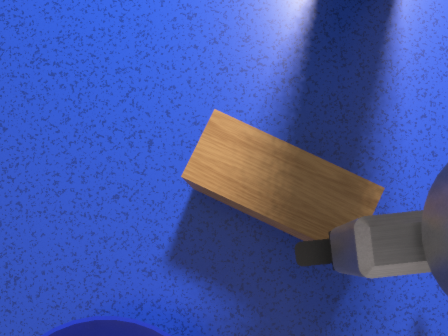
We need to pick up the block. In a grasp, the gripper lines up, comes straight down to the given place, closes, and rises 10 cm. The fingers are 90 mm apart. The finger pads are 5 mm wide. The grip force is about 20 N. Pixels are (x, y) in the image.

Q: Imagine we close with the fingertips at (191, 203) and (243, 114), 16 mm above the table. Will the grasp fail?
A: No.
